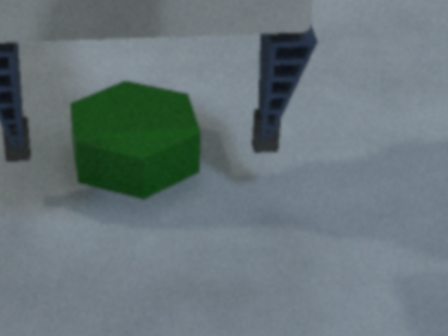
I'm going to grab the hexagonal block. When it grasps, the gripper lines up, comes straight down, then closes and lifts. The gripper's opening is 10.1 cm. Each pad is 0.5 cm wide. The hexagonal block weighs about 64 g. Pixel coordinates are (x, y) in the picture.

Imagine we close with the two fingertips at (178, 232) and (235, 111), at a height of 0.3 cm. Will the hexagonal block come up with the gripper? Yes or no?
No
